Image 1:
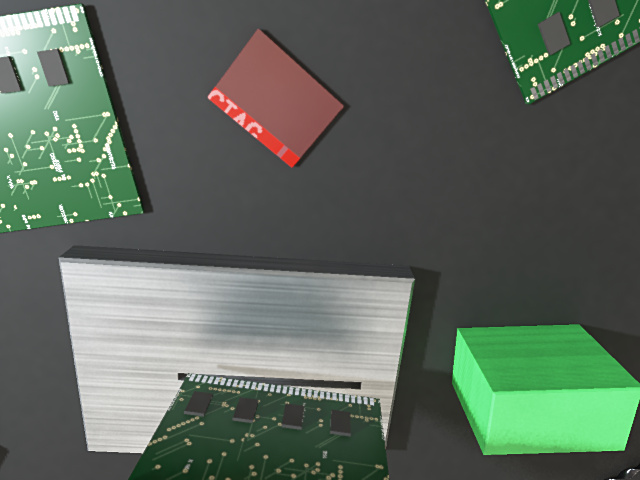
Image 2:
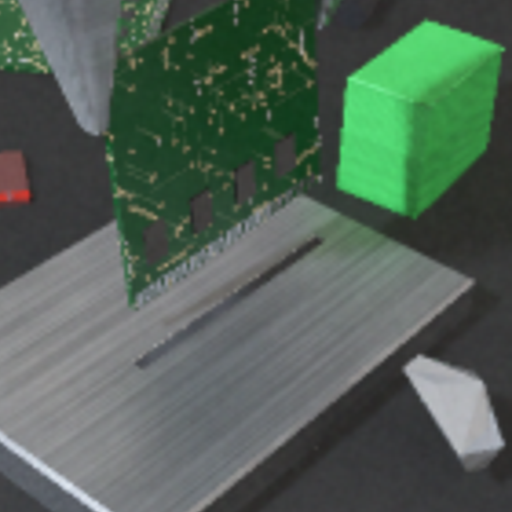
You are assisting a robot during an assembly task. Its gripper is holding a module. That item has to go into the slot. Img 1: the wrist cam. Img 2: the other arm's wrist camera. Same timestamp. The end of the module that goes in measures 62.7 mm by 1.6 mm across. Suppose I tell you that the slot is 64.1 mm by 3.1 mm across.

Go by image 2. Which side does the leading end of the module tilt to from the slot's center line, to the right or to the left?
right
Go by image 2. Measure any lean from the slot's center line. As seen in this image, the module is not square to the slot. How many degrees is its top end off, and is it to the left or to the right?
6 degrees, to the left
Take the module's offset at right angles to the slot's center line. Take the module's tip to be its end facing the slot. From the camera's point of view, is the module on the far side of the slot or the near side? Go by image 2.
The far side
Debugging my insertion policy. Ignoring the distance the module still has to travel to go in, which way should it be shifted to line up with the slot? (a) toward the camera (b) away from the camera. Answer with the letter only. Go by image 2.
a
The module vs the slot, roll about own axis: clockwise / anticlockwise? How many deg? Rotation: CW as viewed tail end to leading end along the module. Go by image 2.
2° clockwise
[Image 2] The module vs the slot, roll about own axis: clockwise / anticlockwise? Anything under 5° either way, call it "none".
none
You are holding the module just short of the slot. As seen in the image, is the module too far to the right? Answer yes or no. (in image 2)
No
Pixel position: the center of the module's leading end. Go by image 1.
(283,387)
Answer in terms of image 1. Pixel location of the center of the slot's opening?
(270,381)
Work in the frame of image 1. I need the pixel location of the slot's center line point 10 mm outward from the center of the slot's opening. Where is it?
(267,401)
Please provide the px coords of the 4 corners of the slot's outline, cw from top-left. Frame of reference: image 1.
(177,373), (361,382), (360,389), (177,380)
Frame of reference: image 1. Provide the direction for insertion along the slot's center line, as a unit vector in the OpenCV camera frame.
[-0.01, -0.37, 0.93]
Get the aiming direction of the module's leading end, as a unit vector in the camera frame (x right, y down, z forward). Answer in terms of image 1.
[0.06, -0.30, 0.95]
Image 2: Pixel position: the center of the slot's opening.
(235,297)
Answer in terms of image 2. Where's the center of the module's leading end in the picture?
(230,242)
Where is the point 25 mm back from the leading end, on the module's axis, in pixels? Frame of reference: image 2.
(222,150)
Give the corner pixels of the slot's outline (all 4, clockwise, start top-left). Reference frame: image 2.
(133,362), (315,235), (325,240), (143,368)
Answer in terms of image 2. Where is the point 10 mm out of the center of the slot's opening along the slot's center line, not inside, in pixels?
(236,263)
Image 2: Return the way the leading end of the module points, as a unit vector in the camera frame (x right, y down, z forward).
[0.07, 0.80, 0.59]
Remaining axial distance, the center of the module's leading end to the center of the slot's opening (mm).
10.2 mm
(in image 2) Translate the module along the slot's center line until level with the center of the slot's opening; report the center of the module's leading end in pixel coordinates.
(228,277)
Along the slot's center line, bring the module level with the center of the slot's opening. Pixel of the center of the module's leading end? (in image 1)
(285,367)
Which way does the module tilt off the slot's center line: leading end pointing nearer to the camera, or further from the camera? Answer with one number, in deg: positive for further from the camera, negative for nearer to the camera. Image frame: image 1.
4
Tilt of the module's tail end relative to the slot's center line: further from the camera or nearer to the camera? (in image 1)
nearer
